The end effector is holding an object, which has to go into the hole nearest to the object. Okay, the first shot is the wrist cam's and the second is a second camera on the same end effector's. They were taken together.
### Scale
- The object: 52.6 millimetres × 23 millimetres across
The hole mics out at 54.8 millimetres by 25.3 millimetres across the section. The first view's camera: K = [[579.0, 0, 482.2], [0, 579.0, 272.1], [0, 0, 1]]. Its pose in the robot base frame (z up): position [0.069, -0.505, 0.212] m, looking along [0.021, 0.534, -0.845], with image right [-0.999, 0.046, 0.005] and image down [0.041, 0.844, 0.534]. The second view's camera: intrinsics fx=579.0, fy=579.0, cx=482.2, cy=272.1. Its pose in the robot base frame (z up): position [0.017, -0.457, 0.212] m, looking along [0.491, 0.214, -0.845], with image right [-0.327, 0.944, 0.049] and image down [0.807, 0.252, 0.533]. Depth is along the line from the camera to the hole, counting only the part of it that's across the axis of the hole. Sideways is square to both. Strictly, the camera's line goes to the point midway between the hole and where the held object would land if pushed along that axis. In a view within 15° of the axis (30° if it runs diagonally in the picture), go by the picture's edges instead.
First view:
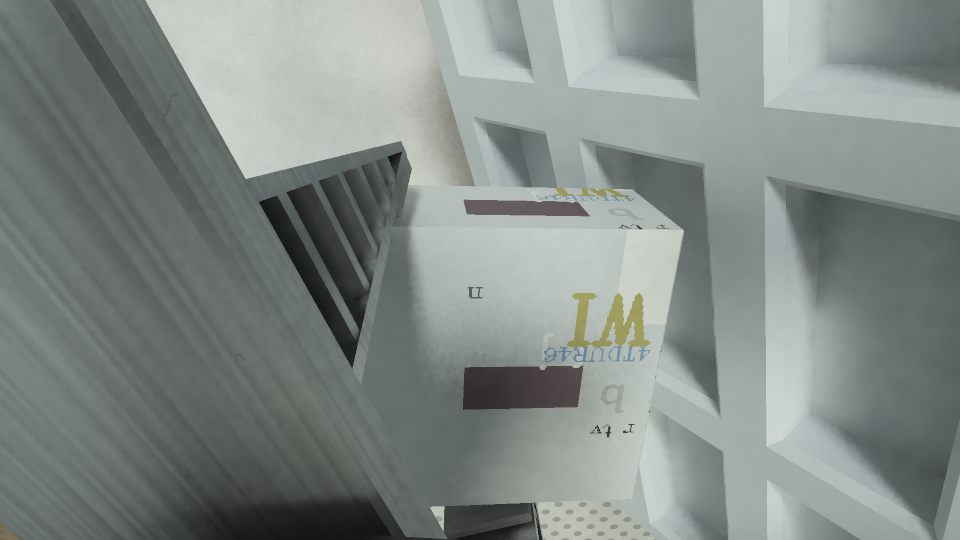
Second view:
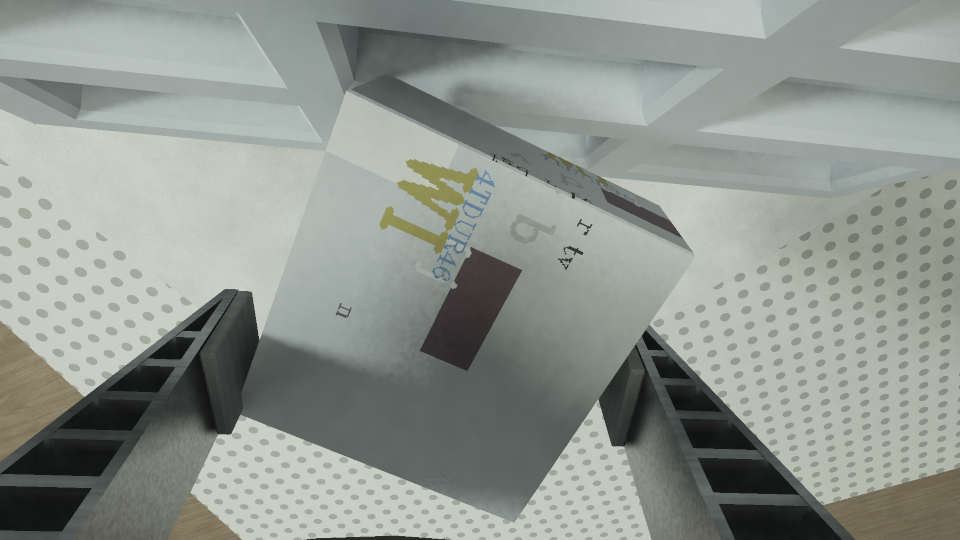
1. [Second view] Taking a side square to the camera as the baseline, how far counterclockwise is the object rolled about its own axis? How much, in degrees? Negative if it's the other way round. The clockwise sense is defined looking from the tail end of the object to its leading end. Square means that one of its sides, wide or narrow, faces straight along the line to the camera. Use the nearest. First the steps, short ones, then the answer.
Across its leading end, its midline runs from (368, 79) to (676, 227)
Square to the camera, that would run from (374, 77) to (680, 233)
So it's rolled about 6° clockwise
Answer: -6

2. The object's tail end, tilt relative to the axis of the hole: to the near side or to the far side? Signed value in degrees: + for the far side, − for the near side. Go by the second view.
26

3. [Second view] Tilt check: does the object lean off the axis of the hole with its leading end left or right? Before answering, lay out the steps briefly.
Leading end at (528, 156)
50 mm back along its center line: (407, 395)
If it were straight, that would be at (505, 486)
The difference has a component of 112.8 px left
At about 5.92 px/mm, that's 112.8 / 5.92 = 19.1 mm
Its tail end leans asin(19.1 / 50) = 22° that way, so its leading end points right
Answer: right

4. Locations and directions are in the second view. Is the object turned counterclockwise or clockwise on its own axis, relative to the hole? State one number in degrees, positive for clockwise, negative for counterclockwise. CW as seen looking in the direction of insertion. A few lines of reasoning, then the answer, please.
Across its leading end, its midline runs from (368, 79) to (676, 227)
Matched to the hole, that would run from (366, 80) to (674, 224)
So it's rolled about 3° counterclockwise
Answer: -3

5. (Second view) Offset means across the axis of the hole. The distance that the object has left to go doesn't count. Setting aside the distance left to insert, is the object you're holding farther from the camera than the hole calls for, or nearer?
Nearer

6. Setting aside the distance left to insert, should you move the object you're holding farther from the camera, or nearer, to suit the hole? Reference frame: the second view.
Farther

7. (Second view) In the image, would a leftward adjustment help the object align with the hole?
Yes

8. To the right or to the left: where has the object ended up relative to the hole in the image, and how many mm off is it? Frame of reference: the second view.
To the right, 3.4 mm

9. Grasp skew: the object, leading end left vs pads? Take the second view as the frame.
no
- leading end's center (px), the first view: (633, 343)
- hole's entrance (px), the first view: (652, 283)
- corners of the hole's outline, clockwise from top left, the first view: (587, 148), (694, 172), (712, 408), (624, 356)
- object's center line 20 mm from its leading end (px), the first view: (527, 344)
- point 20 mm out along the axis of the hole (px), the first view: (579, 335)
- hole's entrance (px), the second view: (511, 83)
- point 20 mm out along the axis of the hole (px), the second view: (503, 202)
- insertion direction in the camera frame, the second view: [0.07, -1.00, 0.04]
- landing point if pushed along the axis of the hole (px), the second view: (534, 67)
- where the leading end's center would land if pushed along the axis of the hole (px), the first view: (683, 306)

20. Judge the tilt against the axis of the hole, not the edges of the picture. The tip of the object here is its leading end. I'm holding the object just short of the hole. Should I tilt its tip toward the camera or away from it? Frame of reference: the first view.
Away from the camera.

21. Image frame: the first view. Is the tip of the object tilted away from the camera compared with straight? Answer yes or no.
no

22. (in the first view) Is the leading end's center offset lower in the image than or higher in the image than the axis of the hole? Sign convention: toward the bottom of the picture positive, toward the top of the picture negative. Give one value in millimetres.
7.1

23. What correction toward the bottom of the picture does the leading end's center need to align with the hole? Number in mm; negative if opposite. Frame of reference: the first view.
-7.1
